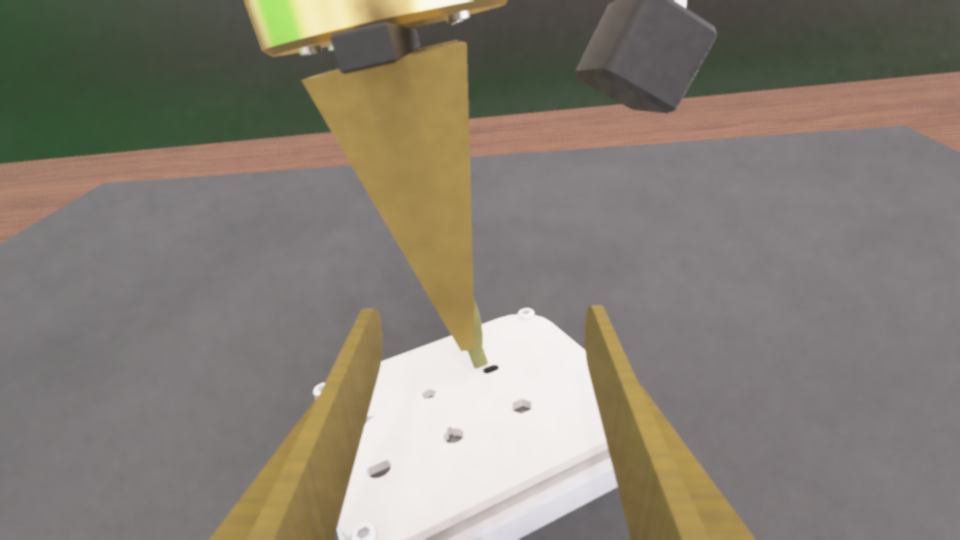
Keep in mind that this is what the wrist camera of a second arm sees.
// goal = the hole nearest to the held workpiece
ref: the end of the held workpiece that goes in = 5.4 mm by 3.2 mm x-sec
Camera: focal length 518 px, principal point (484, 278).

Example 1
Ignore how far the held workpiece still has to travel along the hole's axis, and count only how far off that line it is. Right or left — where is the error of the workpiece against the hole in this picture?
Left
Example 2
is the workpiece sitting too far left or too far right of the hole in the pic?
too far left
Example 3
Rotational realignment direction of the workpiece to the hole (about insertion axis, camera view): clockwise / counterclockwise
counterclockwise
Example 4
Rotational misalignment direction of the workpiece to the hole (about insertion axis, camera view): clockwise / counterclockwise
clockwise
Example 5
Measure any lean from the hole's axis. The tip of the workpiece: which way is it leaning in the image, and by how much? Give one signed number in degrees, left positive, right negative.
-9°
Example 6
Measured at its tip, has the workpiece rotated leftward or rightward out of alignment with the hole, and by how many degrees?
Rightward, 9°
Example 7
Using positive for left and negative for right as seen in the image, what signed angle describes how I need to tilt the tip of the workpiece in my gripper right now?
9°
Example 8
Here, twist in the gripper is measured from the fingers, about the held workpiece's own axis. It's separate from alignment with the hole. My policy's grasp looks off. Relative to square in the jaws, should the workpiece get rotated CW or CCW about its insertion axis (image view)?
CW
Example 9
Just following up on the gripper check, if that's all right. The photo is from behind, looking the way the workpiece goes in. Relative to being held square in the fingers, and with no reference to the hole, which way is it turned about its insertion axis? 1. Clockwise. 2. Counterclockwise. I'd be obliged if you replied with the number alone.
2
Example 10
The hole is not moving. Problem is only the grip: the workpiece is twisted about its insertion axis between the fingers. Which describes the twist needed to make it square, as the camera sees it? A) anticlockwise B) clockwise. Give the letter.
B
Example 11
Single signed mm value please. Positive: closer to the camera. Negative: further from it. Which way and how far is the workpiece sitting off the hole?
0.9
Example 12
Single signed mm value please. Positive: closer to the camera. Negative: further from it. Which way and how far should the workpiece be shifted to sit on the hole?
-0.9
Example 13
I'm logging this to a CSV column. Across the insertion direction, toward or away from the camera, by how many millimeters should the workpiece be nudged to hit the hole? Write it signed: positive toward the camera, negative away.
-0.9
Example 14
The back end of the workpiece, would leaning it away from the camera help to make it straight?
No
